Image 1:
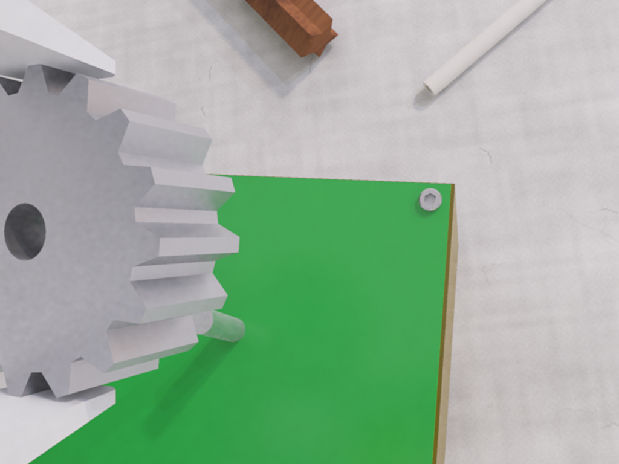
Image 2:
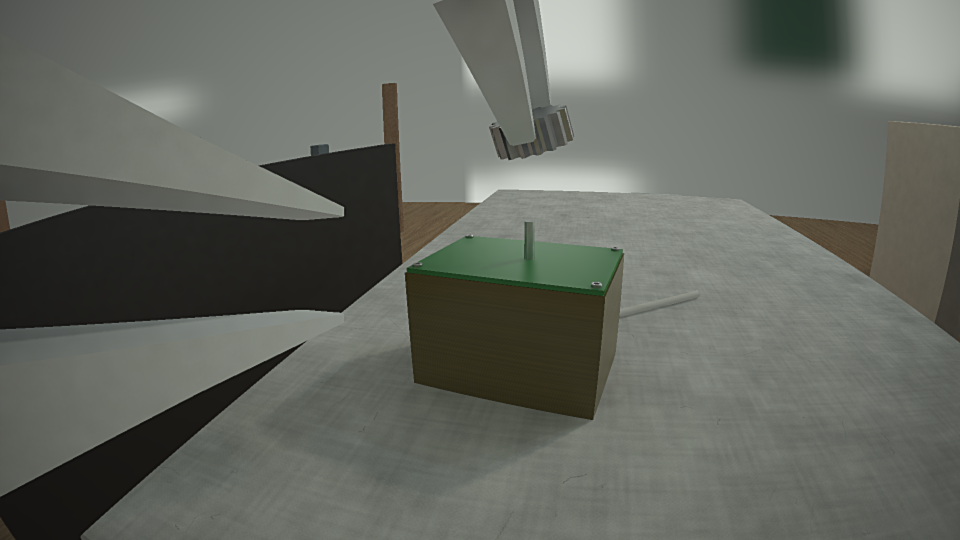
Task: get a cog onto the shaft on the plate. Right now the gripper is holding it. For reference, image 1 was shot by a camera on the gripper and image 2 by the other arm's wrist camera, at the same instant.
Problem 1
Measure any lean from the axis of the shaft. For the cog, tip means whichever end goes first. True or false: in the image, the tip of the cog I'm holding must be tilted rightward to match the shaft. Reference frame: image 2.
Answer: False
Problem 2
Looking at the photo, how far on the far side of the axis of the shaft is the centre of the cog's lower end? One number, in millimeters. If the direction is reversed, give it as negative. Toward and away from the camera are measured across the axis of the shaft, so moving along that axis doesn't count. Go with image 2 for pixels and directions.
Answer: 11.0
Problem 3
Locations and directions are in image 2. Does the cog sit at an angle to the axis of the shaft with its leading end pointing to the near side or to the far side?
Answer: far side
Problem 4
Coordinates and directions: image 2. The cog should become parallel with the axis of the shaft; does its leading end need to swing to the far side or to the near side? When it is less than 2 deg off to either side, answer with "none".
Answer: near side
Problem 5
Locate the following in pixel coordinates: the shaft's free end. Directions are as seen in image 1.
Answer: (200,320)
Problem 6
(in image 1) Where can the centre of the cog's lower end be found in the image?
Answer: (117,231)
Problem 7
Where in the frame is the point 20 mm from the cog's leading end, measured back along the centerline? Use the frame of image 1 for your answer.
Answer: (36,231)
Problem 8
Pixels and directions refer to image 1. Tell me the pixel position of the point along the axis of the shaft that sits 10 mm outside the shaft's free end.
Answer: (185,316)
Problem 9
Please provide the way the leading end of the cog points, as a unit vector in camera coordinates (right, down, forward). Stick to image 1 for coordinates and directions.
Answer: [0.43, 0.00, 0.90]
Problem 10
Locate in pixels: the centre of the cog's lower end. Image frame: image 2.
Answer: (536,146)
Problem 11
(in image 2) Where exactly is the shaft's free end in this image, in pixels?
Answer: (529,221)
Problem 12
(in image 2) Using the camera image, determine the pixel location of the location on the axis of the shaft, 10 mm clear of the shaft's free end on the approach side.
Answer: (529,206)
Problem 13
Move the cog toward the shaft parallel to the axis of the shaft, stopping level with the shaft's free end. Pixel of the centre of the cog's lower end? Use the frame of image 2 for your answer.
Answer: (536,217)
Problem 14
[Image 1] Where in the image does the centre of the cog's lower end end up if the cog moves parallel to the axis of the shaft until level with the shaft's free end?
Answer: (211,275)
